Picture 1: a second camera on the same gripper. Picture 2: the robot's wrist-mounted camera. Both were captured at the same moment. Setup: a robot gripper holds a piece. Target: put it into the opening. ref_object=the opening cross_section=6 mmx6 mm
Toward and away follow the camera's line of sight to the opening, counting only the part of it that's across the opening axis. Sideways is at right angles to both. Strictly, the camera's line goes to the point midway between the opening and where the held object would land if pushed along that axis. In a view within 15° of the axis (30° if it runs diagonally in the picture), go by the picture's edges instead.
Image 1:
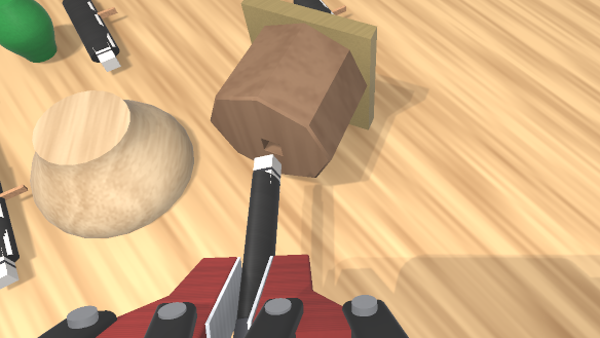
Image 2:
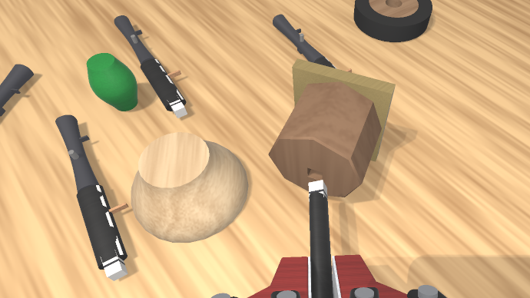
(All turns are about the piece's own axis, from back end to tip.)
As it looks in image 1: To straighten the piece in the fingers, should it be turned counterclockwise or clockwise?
clockwise

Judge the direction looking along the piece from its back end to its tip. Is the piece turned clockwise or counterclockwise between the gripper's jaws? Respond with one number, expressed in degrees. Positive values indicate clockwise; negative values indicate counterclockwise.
-18

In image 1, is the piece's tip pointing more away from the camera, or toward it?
away

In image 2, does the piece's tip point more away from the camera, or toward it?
away

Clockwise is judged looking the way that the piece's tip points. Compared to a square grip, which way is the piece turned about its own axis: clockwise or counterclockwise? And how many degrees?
counterclockwise, 18°

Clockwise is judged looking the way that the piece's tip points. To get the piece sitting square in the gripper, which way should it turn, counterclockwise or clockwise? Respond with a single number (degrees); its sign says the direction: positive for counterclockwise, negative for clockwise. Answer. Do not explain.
-18
